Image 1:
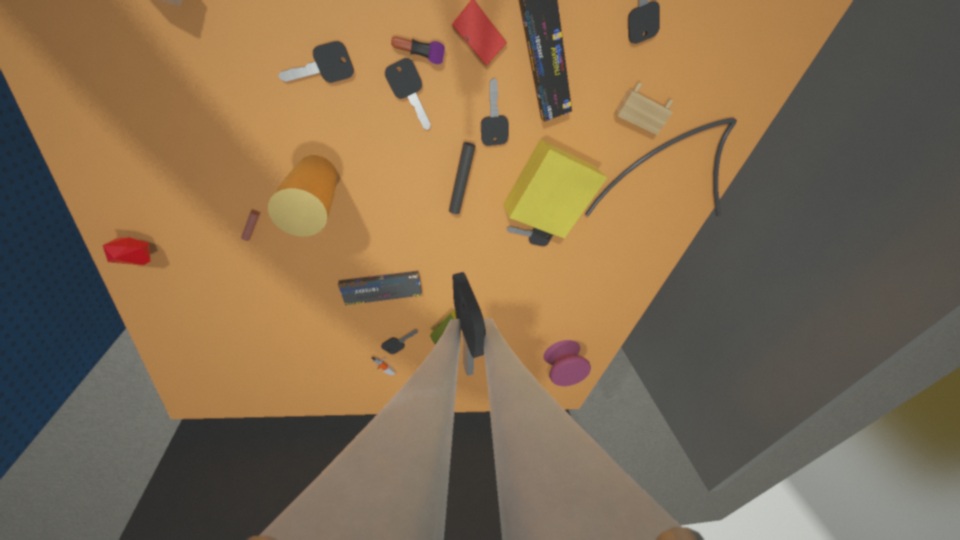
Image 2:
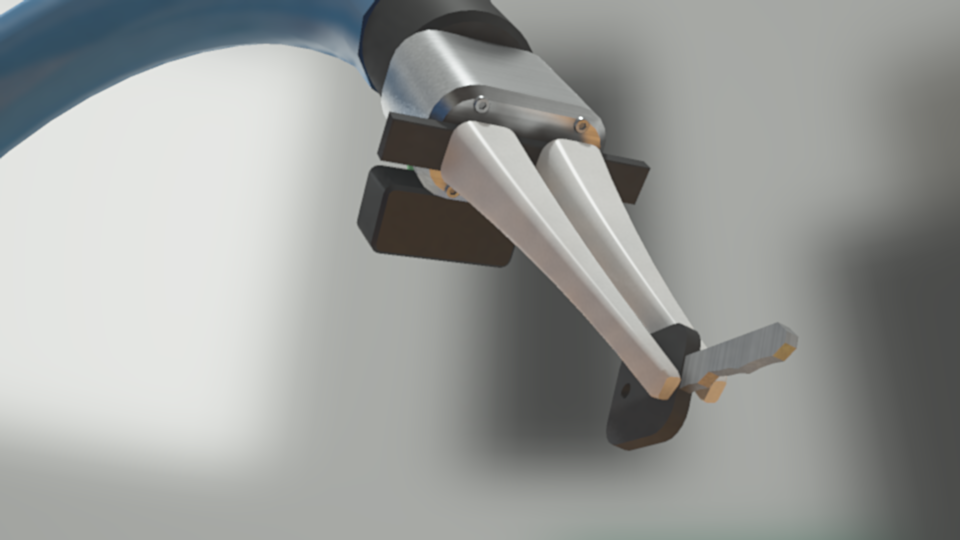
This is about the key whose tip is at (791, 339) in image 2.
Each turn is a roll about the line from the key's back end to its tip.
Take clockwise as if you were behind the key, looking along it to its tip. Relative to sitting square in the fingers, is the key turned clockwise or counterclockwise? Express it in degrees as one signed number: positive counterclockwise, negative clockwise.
18

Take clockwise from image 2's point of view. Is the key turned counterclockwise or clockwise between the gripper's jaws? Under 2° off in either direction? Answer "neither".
clockwise

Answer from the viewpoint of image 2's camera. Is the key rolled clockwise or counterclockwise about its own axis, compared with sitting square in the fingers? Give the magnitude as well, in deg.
18° clockwise

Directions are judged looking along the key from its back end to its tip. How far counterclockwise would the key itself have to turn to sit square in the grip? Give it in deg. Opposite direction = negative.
-18
